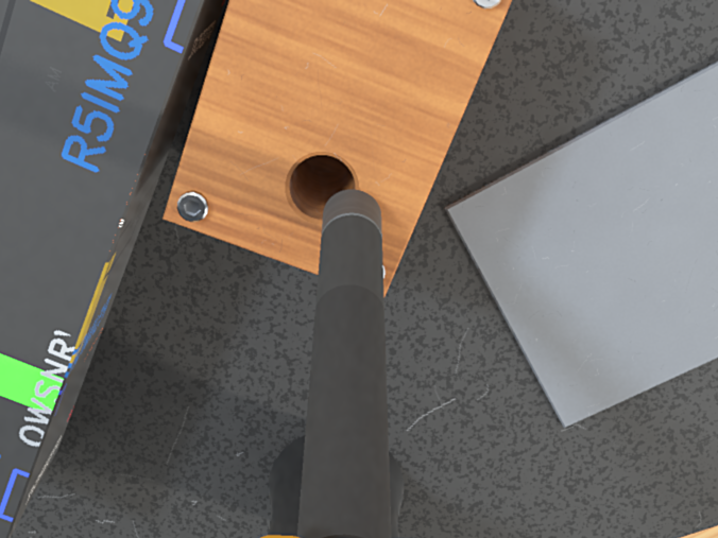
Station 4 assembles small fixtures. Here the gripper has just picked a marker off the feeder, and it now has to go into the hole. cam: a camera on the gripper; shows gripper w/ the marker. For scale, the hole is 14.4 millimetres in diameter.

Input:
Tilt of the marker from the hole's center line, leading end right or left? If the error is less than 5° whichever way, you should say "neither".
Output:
neither
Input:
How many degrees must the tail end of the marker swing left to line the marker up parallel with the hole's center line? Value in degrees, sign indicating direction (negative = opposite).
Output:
1
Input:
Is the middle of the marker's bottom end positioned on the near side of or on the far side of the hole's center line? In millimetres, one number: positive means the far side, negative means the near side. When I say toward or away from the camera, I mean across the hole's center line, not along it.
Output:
4.8
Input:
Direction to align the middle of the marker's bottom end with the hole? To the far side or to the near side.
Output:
near side
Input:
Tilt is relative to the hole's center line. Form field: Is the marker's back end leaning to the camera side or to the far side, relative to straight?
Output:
The back end leans 8° to the far side.
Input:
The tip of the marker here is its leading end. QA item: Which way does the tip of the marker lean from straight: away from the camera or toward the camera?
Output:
The tip leans 8° toward the camera.
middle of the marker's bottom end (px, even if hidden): [352, 214]
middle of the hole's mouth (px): [322, 188]
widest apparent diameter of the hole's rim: 66 px
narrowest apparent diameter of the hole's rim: 64 px
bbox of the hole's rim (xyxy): [289, 155, 355, 220]
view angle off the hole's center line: 16°
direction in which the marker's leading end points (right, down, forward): [0.02, -0.57, 0.82]
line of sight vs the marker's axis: 25°
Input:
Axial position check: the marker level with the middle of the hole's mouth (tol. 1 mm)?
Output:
yes
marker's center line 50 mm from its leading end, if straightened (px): [347, 302]
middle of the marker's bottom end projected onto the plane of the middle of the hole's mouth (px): [352, 213]
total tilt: 8°
